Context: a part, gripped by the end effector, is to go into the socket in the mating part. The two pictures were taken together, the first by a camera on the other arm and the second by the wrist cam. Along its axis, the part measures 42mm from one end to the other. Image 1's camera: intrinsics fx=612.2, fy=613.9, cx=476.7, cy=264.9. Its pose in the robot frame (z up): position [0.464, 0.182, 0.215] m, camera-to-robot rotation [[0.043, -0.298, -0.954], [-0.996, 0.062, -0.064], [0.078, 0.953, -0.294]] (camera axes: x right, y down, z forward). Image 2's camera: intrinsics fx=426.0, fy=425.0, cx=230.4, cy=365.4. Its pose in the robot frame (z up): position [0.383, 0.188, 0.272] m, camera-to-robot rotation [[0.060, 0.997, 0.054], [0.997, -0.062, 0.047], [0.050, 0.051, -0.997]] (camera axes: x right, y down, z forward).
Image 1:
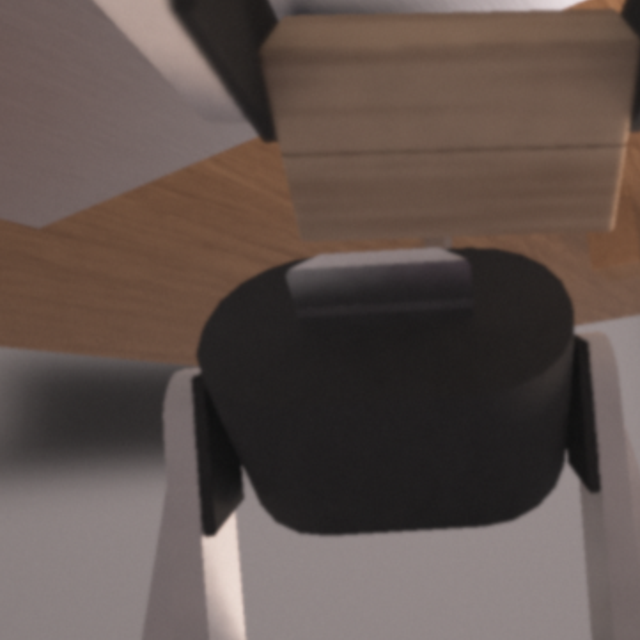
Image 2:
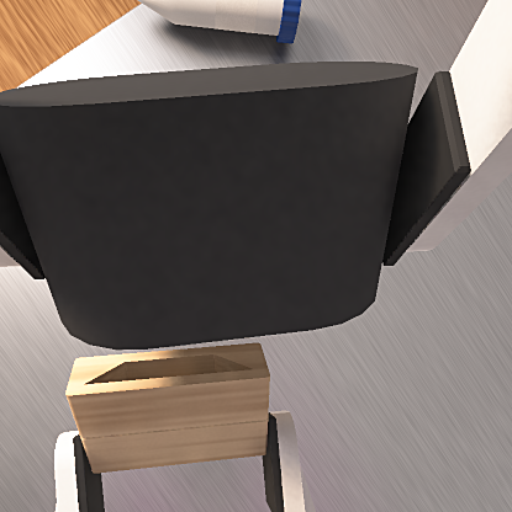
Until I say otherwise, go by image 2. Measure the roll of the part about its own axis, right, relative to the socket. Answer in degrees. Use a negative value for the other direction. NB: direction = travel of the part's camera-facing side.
0.4
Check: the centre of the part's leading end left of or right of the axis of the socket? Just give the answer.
right
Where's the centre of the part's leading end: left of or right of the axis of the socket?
right
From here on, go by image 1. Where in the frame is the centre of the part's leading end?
[378, 257]
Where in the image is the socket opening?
[457, 210]
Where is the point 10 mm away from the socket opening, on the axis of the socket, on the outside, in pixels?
[459, 268]
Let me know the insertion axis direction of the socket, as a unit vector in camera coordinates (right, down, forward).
[-0.01, -0.79, -0.62]
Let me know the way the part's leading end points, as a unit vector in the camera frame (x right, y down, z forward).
[-0.04, -0.80, -0.60]
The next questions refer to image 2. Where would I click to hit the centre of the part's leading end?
[223, 336]
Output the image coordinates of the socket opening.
[169, 367]
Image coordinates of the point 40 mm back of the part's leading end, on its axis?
[205, 99]
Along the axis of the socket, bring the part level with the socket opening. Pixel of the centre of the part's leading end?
[224, 364]
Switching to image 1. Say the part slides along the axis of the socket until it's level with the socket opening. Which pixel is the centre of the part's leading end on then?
[372, 215]
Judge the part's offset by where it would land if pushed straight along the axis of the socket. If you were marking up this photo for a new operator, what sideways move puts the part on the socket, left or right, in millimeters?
Right, 11.3 mm
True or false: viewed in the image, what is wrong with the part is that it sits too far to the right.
False
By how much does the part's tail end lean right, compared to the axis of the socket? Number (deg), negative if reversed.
1.8
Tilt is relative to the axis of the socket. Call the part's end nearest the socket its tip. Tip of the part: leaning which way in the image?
Left
